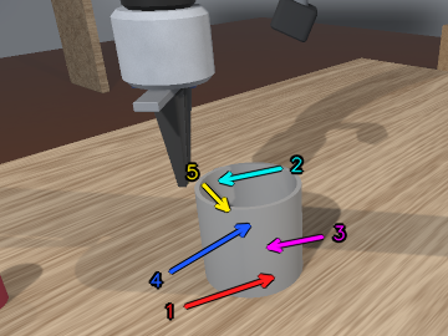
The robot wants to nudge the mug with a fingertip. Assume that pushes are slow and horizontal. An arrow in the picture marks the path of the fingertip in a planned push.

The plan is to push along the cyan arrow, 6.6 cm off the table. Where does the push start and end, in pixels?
From [280, 168] to [221, 180]

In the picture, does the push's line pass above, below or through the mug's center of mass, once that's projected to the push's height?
Above it

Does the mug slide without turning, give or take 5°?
No
